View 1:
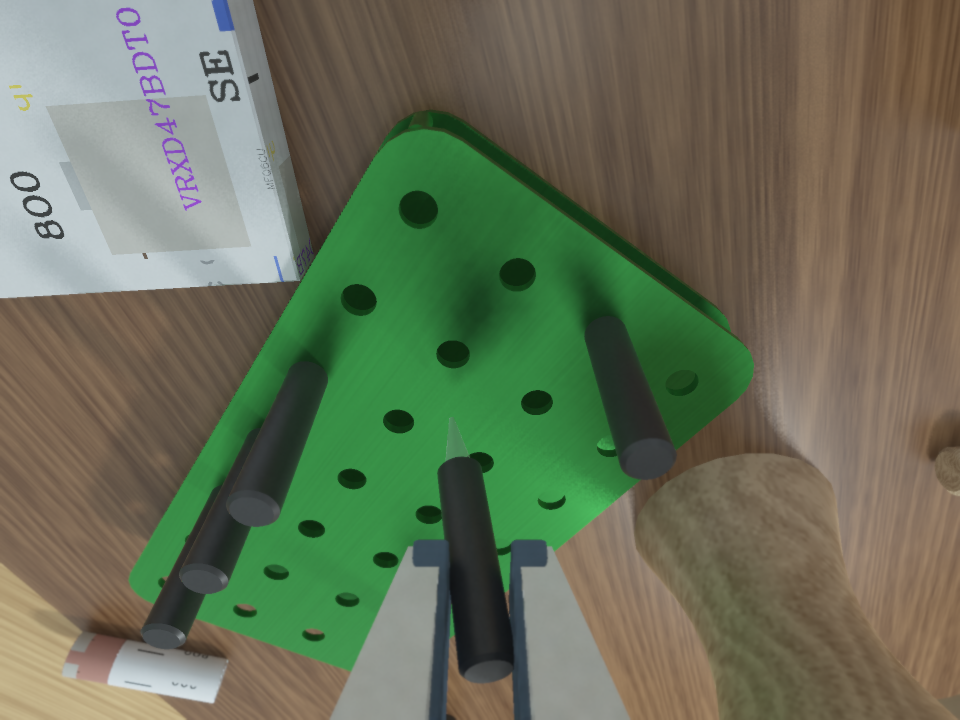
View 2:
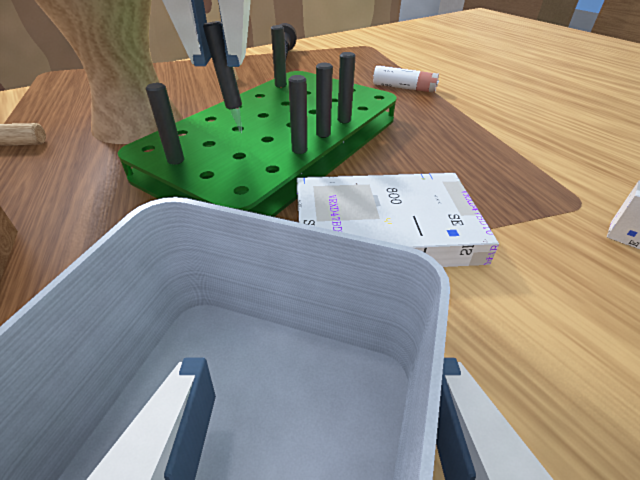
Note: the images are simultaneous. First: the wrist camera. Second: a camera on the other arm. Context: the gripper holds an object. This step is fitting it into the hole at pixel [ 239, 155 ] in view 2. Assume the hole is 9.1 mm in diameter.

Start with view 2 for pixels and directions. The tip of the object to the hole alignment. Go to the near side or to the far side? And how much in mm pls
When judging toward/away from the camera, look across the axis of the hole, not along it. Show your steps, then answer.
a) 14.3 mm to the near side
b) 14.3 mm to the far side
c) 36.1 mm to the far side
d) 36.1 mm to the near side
View 2: tip at [241, 132], hole at [239, 155]
View 1: tip at [451, 418], hole at [453, 354]
Let g be the gap along the axis, d the offset away from view 2's camera, and s the offset to the right in view 2
s ≈ 3.5 mm
In view 2 it looks 15.0 mm out along the axis: 0.87 g + 0.48 d = 15.0
In view 1 it looks 17.4 mm out along the axis: 0.55 g + 0.8 d + 0.24 s = 17.4
Solving: g = 9.4 mm, d = 14.3 mm
Final answer: a

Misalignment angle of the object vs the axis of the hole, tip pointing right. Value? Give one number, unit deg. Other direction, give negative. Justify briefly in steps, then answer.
Tip at [241, 132]
50 mm back along its center line: [219, 53]
If it were straight, that would be at [230, 54]
The difference has a component of 10.2 px left
At about 1.7 px/mm, that's 10.2 / 1.7 = 6.0 mm
Its rear end leans asin(6.0 / 50) = 7° that way, so its tip points right
Final answer: 7

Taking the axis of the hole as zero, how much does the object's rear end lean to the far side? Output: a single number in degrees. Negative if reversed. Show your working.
If it were straight, the object would be seen about 64° from end-on
It's seen about 71° from end-on
Its rear end leans 71 - 64 = 7° to the far side, so its tip points to the near side
Final answer: 7
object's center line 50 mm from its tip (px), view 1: [476, 589]
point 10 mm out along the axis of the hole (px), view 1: [451, 376]
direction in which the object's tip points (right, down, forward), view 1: [-0.14, -0.62, 0.77]
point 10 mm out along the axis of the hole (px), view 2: [237, 142]
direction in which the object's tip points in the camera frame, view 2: [0.13, 0.79, 0.60]
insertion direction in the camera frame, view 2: [-0.01, 0.74, 0.67]
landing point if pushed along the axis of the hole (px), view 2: [243, 145]
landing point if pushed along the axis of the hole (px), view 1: [453, 397]
